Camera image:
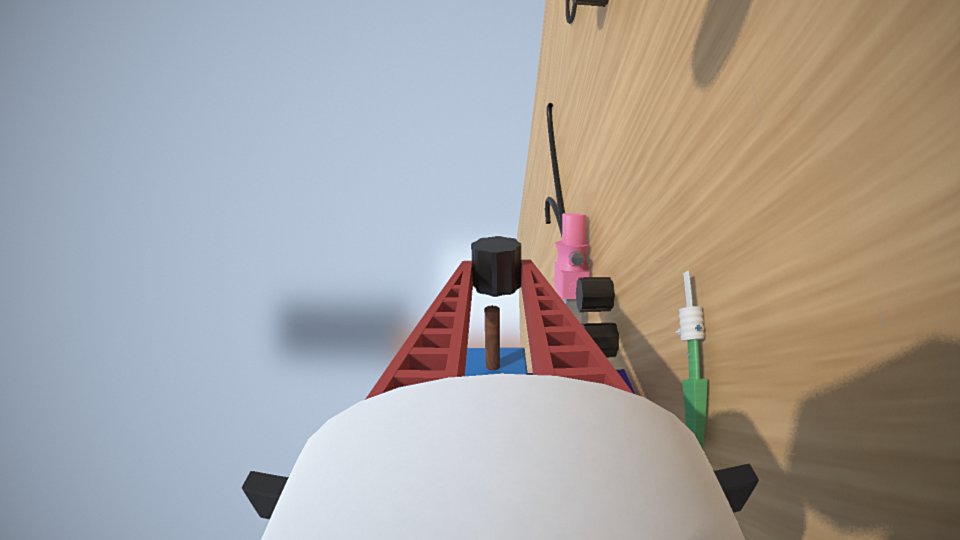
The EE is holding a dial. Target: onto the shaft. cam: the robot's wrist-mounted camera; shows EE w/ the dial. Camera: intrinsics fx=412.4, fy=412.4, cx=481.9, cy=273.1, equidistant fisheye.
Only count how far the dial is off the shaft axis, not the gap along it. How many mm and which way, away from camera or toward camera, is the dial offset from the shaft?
3.9 mm away from the camera.

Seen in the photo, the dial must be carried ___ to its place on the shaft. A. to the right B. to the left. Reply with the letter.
B
